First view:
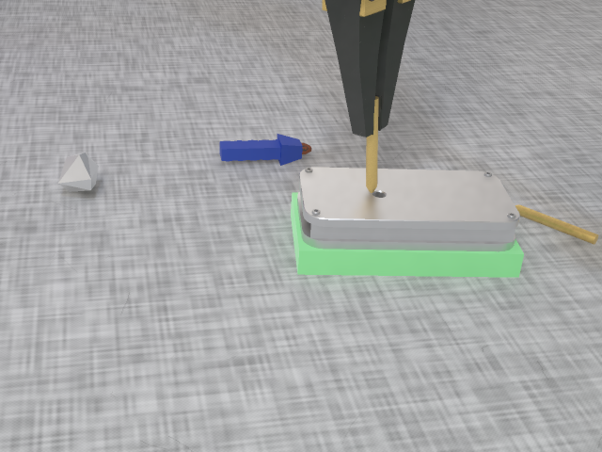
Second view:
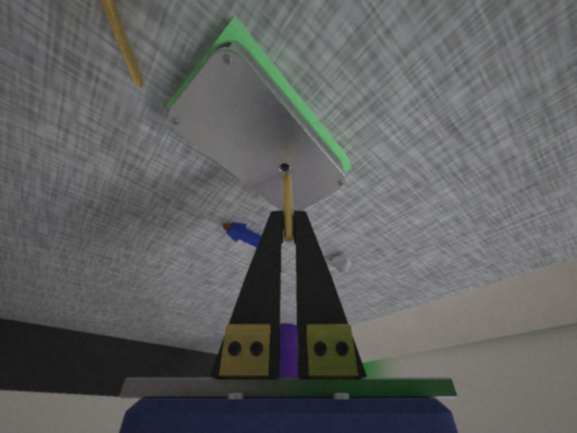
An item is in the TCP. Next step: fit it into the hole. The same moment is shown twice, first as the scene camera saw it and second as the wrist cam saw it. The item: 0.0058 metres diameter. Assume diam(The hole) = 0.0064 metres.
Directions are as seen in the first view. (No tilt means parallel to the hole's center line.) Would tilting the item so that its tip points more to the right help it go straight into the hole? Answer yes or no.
no
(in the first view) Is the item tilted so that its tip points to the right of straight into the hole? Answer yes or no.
yes
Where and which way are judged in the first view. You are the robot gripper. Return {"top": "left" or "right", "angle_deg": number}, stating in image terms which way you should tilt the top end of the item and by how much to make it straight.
{"top": "right", "angle_deg": 5}
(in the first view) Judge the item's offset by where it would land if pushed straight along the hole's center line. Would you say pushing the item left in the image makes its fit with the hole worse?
Yes
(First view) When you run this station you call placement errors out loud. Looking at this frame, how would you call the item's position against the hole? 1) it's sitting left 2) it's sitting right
1
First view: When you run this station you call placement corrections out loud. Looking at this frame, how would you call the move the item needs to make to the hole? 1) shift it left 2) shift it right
2
